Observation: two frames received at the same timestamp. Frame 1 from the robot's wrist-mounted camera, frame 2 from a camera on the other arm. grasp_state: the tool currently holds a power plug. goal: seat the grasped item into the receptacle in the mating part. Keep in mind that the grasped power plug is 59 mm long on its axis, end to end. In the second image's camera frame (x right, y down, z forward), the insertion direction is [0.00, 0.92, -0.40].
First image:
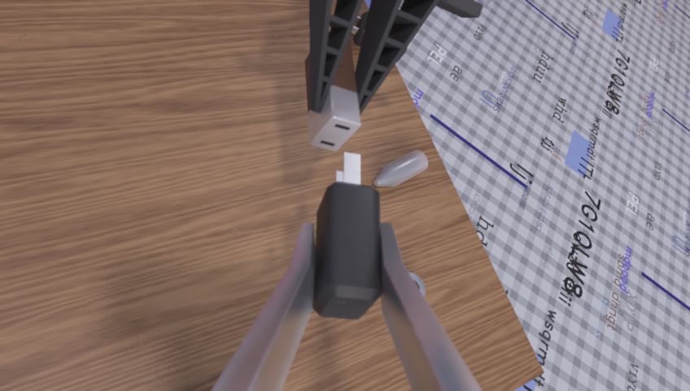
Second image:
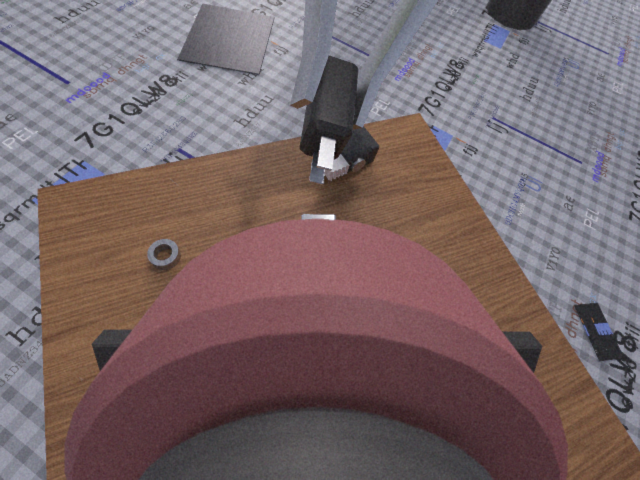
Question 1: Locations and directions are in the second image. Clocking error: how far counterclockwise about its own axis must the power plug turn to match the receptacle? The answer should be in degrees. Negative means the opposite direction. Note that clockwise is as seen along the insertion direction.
-16
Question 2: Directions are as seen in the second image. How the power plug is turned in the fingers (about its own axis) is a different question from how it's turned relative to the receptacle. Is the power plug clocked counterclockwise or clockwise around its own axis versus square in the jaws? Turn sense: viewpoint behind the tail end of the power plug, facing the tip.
clockwise
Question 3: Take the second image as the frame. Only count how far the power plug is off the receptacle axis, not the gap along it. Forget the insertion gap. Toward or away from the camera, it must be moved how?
Away from the camera
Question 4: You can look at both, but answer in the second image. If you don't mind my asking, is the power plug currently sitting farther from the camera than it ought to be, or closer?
closer
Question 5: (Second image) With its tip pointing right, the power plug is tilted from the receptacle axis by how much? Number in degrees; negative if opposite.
-6
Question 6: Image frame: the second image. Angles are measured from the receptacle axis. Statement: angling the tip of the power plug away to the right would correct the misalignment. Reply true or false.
true
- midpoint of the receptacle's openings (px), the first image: (334, 135)
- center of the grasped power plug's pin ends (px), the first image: (347, 163)
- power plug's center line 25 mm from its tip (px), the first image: (347, 219)
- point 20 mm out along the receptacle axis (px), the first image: (338, 176)
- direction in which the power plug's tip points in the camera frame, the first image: [0.01, -0.85, 0.53]
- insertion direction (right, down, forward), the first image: [-0.08, -0.87, 0.48]
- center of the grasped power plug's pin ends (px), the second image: (320, 176)
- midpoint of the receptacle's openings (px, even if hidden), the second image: (318, 224)
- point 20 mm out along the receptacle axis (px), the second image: (318, 184)
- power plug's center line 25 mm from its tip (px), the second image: (326, 129)
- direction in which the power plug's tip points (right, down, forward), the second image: [-0.12, 0.91, -0.40]
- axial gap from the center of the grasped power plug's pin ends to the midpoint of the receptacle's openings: 18.9 mm
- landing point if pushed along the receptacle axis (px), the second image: (319, 216)
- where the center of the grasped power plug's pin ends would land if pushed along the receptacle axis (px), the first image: (343, 123)
